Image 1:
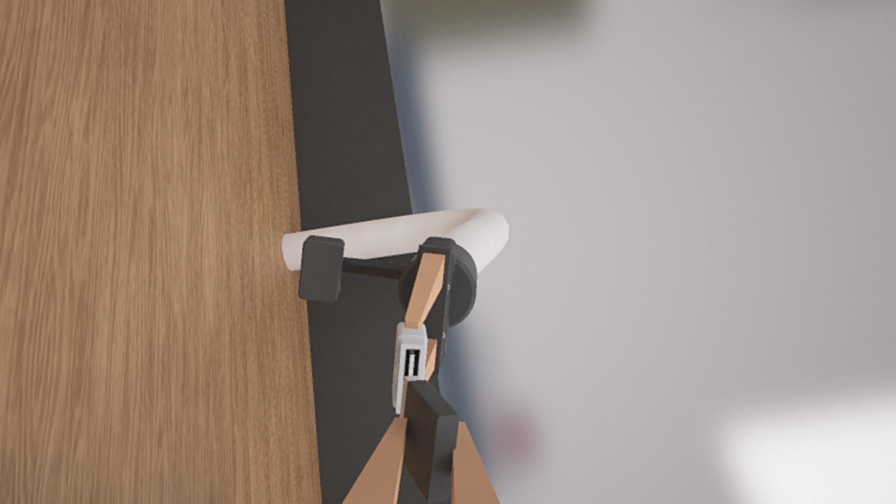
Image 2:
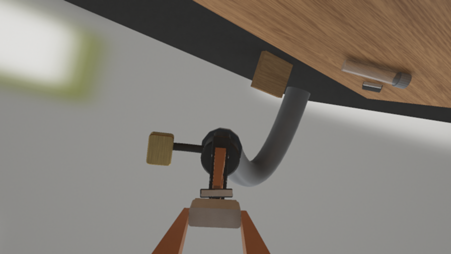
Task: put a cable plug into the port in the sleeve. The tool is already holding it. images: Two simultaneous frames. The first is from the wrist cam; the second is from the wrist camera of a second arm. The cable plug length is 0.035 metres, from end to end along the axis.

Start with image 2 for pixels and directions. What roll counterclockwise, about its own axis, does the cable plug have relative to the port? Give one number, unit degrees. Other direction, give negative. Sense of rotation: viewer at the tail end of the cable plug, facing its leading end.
-3
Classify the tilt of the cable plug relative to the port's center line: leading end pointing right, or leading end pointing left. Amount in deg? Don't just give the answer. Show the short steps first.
Leading end at (217, 193)
30 mm back along its center line: (214, 193)
If it were straight, that would be at (217, 184)
The difference has a component of 2.0 px left
At about 0.96 px/mm, that's 2.0 / 0.96 = 2.1 mm
Its tail end leans asin(2.1 / 30) = 4° that way, so its leading end points right
=> Right, 4 degrees
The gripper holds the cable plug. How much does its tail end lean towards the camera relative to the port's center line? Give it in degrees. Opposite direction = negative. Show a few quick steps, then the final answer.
Leading end at (217, 193)
30 mm back along its center line: (214, 193)
If it were straight, that would be at (217, 184)
The difference has a component of 8.9 px away from the camera
At about 0.95 px/mm, that's 8.9 / 0.95 = 9.4 mm
Its tail end leans asin(9.4 / 30) = 18° that way, so its leading end points towards the camera
=> -18
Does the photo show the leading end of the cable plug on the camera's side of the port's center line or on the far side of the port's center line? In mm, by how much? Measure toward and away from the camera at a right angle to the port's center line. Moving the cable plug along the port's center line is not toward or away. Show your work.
Image 2: leading end at (217, 193), port at (215, 205)
Image 1: leading end at (406, 410), port at (410, 379)
Let g be the gap along the axis, d the offset away from image 2's camera, and s the offset to the right in image 2
s ≈ 0.7 mm
In image 2 it looks 10.8 mm out along the axis: 0.35 g - 0.94 d + 0.01 s = 10.8
In image 1 it looks 11.6 mm out along the axis: 0.45 g + 0.14 d + 0.88 s = 11.6
Solving: g = 25.1 mm, d = -2.1 mm
=> Camera's side, 2.1 mm
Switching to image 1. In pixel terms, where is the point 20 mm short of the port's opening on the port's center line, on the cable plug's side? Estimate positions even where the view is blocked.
(412, 402)
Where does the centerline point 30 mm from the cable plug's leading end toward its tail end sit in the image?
(437, 450)
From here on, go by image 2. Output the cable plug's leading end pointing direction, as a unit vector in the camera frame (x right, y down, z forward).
[0.11, -0.28, -0.95]
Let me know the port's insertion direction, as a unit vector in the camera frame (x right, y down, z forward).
[0.02, 0.02, -1.00]
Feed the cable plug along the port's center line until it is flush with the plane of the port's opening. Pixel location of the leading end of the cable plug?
(216, 202)
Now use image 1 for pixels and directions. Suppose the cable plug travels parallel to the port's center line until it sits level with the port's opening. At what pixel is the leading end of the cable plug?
(405, 381)
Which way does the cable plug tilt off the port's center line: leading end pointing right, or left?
Left
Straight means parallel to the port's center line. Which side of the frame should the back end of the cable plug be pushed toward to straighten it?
Left
